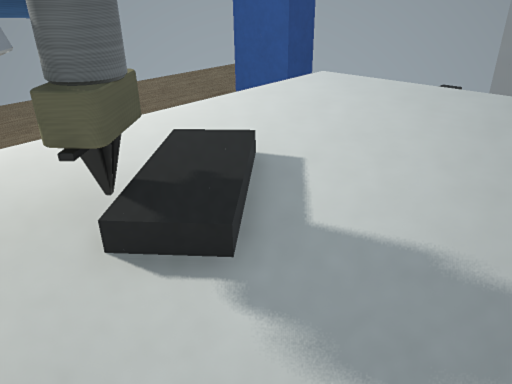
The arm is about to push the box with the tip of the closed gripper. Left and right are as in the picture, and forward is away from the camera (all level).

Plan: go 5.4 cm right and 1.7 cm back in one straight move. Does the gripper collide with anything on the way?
Yes
